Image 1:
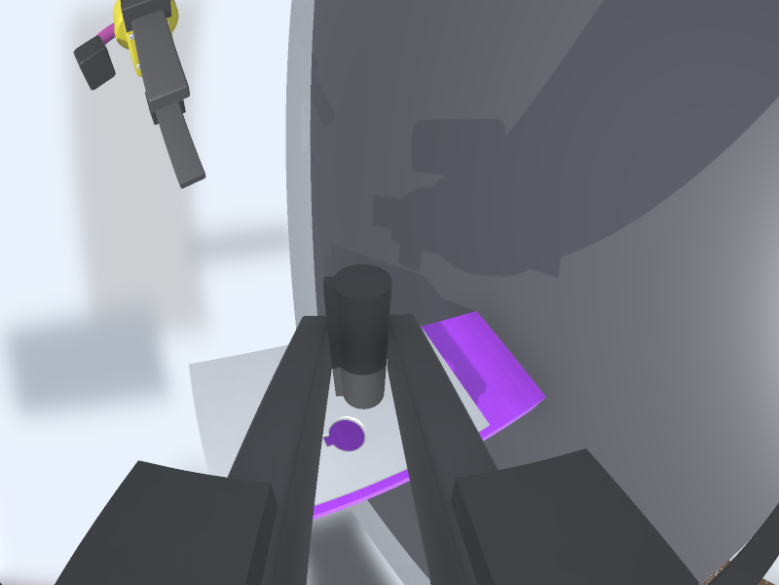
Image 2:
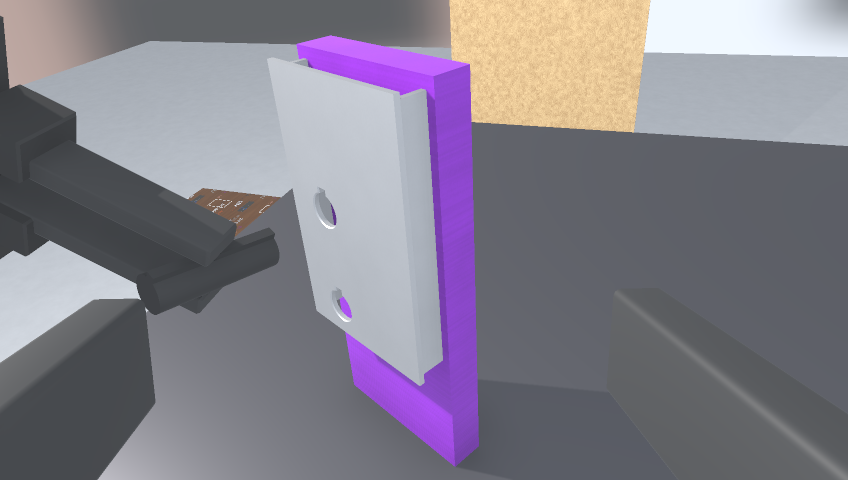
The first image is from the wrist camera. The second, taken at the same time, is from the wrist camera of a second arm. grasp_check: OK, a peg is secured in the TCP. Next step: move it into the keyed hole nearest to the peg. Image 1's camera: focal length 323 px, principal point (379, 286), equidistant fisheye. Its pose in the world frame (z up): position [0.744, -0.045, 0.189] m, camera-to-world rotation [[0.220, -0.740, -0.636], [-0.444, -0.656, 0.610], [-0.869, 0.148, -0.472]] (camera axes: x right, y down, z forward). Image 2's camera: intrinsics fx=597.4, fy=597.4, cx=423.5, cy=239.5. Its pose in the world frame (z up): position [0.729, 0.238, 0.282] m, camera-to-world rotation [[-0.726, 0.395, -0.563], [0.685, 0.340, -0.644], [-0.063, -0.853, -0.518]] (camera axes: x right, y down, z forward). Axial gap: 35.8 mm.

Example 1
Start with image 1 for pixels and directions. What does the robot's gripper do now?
Swing the peg's back end 11.4° to the right, pivoting on its leading end. Twist it 23.9° anticlockwise, as seen from its back end. Move the peg 5.1 mm nearer to the camera. Then push it straight in.
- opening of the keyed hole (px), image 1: (347, 433)
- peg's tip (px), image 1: (363, 391)
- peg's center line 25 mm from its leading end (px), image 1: (363, 353)
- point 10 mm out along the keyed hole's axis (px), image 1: (350, 426)
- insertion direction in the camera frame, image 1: [-0.22, 0.74, 0.64]
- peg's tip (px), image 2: (267, 248)
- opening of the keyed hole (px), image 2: (324, 210)
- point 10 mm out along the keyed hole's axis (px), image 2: (307, 218)
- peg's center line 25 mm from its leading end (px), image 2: (220, 266)
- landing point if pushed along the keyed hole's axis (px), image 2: (329, 219)
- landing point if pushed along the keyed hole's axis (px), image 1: (350, 425)
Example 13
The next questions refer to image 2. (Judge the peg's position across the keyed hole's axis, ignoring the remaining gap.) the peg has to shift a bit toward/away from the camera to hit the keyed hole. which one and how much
away, 1.3 mm
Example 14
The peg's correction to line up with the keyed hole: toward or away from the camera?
Away
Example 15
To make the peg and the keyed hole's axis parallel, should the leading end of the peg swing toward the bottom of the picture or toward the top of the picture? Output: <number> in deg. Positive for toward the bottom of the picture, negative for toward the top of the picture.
-3.2
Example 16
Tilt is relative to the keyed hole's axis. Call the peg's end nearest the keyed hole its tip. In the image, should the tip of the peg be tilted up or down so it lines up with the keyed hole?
up
